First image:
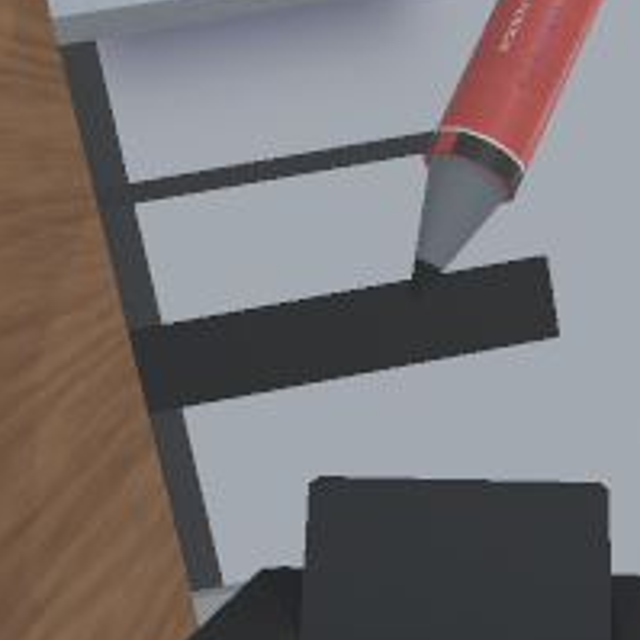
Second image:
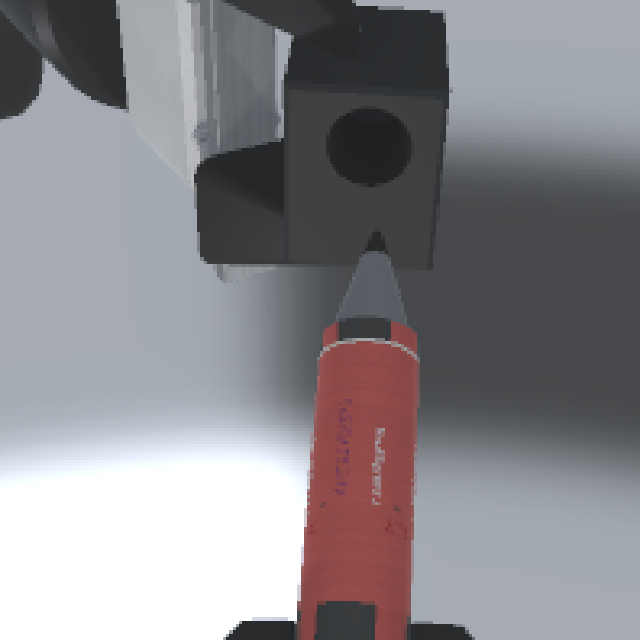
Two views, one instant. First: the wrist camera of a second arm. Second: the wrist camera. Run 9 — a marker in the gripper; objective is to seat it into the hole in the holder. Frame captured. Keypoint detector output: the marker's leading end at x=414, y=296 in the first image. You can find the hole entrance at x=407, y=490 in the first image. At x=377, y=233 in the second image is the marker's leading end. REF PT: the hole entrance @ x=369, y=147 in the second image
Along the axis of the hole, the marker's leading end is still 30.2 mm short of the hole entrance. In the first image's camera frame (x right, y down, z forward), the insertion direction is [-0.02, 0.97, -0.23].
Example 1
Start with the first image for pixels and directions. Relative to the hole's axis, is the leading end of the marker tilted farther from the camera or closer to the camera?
Farther

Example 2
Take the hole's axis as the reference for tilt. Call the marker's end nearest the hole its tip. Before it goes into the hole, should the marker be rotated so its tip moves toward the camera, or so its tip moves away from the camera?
It should be rotated so its tip moves toward the camera.

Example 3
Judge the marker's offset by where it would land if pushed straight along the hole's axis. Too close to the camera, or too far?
Too far.

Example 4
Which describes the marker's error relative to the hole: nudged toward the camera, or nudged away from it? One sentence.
It's nudged away from the camera.

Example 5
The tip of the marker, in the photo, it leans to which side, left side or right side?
left

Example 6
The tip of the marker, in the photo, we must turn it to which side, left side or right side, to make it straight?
right
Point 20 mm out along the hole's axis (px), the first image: x=412, y=357
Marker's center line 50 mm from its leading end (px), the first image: x=538, y=26
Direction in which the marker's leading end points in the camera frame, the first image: [-0.39, 0.90, -0.20]
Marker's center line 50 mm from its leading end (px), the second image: x=360, y=511
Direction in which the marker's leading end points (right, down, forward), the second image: [0.04, -0.89, 0.45]
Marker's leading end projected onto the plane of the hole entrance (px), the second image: x=380, y=147
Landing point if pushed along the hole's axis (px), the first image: x=406, y=492
